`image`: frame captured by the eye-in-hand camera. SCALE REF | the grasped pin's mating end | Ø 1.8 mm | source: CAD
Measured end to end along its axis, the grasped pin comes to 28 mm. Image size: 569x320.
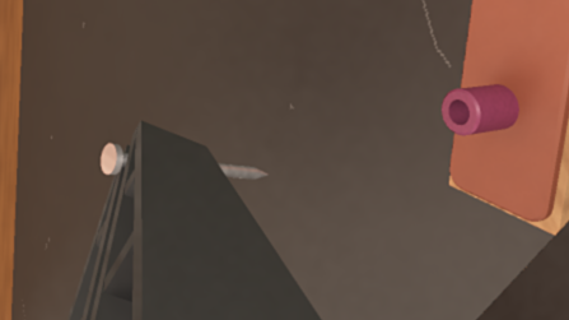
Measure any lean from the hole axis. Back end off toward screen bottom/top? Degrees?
Toward screen top, 11.4°

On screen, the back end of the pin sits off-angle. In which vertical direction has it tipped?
Up

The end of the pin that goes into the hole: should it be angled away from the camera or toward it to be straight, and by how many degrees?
Toward the camera, 8.9°

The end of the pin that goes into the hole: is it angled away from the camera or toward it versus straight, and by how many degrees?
Away from the camera, 8.9°

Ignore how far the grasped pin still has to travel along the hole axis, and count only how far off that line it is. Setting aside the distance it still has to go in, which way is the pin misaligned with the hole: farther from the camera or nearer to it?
Farther

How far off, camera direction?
3 mm too far from the camera.

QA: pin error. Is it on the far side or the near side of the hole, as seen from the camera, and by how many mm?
Far side, 3 mm

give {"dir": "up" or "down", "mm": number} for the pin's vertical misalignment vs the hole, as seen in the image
{"dir": "down", "mm": 5}

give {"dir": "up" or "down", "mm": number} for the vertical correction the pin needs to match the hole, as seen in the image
{"dir": "up", "mm": 5}
